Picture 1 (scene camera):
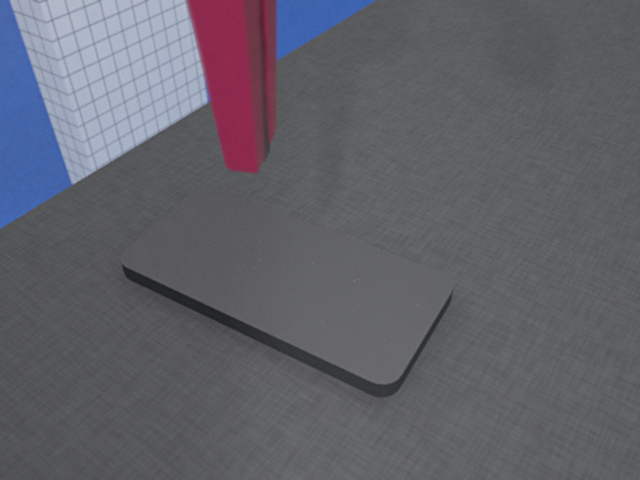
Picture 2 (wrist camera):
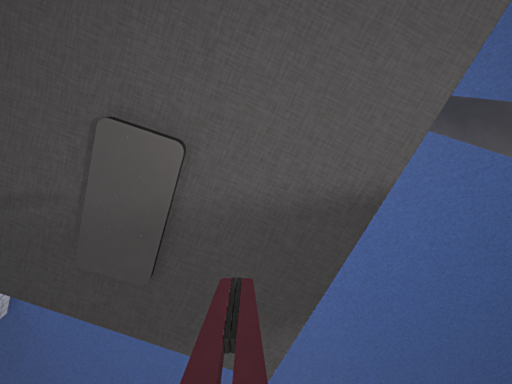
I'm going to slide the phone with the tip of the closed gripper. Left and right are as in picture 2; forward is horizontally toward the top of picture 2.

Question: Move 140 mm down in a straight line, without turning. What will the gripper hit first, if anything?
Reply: Nothing
